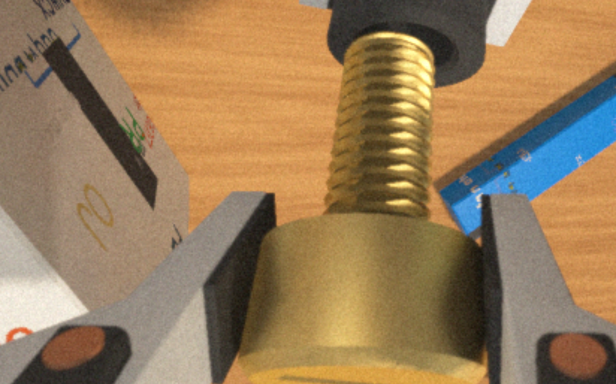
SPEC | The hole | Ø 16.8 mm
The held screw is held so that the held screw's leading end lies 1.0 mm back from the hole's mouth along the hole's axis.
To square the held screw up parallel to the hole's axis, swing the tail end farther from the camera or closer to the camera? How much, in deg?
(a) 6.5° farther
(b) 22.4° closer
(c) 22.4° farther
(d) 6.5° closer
a
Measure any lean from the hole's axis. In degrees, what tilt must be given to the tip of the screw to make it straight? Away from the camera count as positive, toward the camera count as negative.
-6.5°
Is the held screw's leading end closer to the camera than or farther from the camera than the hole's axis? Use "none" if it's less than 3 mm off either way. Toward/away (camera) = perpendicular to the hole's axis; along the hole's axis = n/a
none
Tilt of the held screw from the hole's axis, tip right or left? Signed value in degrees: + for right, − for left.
-3.2
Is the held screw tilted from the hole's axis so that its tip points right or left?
Left
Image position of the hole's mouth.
[405, 51]
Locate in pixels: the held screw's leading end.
[390, 56]
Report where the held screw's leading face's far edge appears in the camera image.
[387, 79]
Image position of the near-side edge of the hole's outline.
[410, 26]
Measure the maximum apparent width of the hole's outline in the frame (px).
95
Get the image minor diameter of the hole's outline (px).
48
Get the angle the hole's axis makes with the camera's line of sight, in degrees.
59.5
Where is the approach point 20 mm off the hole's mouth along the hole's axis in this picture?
[391, 160]
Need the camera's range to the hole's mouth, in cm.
10.1 cm
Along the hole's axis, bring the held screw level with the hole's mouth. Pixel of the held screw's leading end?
[391, 52]
